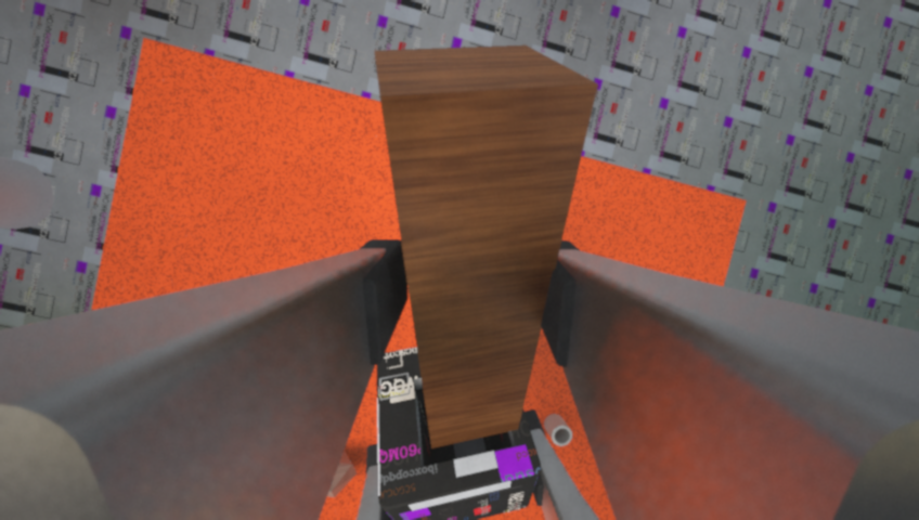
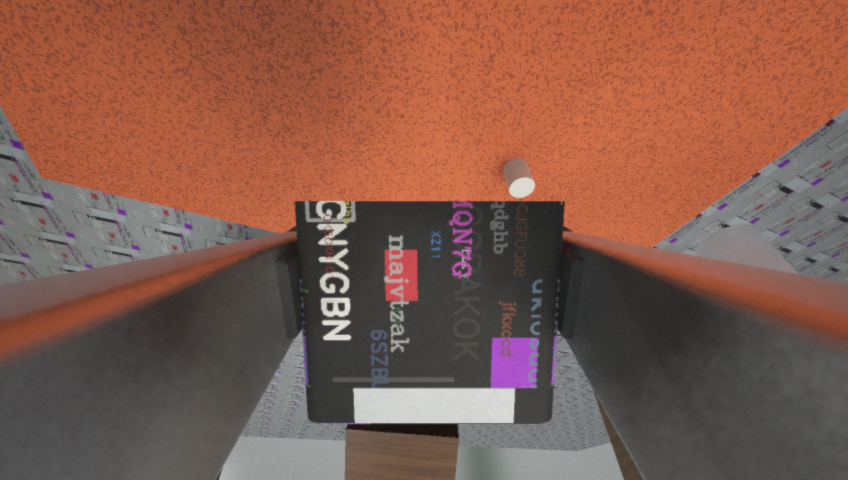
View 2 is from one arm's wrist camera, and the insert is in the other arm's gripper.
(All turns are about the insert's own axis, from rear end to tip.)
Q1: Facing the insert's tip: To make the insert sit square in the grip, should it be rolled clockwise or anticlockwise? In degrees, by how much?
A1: 13° anticlockwise
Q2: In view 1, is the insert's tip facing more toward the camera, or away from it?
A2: Away
